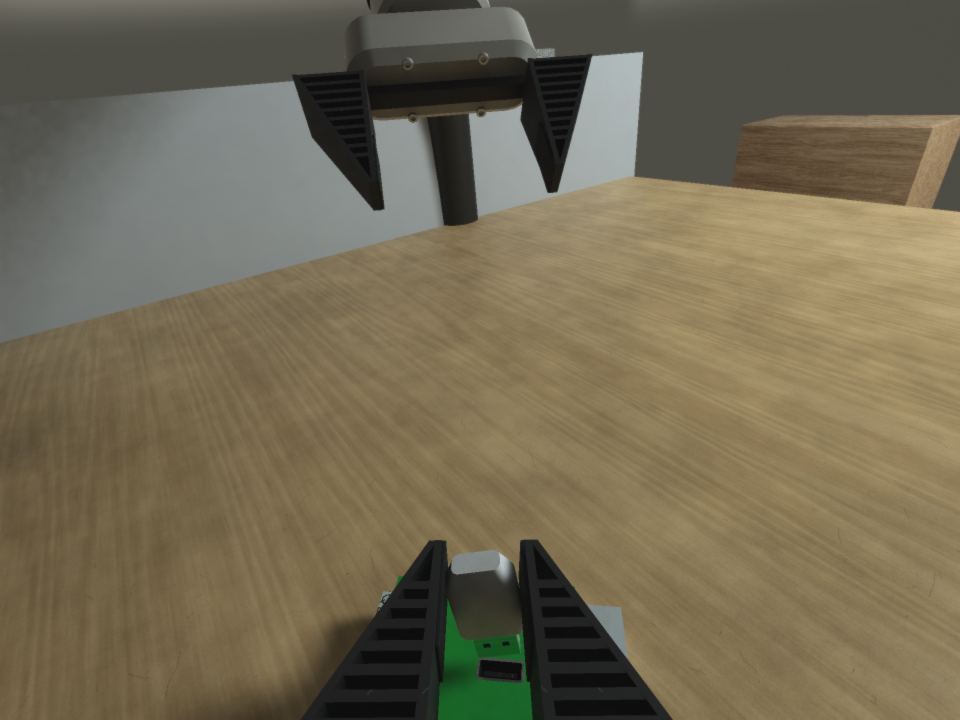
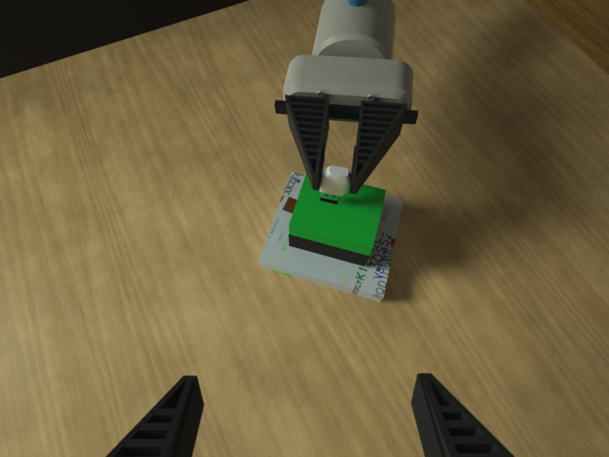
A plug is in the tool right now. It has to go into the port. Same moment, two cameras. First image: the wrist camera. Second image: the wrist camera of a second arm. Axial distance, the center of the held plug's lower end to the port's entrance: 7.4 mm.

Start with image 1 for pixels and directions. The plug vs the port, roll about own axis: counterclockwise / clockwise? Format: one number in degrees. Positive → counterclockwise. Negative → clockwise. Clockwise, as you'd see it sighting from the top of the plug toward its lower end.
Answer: 7
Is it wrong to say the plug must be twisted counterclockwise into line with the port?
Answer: Yes
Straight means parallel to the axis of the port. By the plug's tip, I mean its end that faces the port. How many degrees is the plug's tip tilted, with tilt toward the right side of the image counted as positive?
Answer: 5°
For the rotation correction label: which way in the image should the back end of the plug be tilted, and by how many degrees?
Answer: Right, 5°
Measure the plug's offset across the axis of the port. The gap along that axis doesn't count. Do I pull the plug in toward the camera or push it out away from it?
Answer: Pull it in toward the camera, 2.0 mm.
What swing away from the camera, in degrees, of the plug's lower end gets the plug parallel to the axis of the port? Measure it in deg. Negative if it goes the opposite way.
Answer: 3
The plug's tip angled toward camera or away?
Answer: toward
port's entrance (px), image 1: (500,670)
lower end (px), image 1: (499,648)
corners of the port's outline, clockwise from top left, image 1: (480,659), (522,663), (521,680), (478,676)
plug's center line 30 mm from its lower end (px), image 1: (480,579)
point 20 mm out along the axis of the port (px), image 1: (495,630)
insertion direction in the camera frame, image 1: [0.09, 0.86, 0.50]
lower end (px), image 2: (329,196)
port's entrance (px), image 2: (329,199)
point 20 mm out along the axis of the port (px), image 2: (331,185)
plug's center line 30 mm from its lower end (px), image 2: (337,176)
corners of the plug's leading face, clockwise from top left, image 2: (321,192), (337,195), (337,201), (320,197)
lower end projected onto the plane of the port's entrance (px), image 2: (328,201)
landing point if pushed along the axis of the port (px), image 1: (501,662)
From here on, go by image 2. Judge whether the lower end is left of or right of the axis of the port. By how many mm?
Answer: left, 0.3 mm
